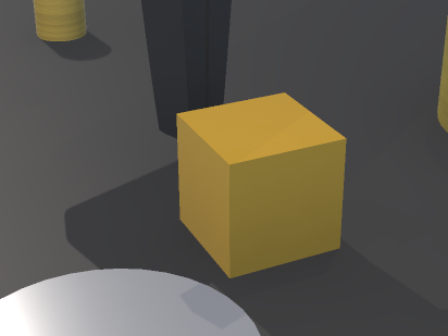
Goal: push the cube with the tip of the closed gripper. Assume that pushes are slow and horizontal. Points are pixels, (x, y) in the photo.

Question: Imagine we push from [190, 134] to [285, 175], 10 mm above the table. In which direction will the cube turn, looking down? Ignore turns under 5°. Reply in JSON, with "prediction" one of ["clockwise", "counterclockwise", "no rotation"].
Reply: {"prediction": "clockwise"}

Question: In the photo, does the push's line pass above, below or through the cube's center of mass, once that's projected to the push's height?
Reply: Above it

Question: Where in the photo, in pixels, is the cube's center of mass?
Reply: [258, 181]
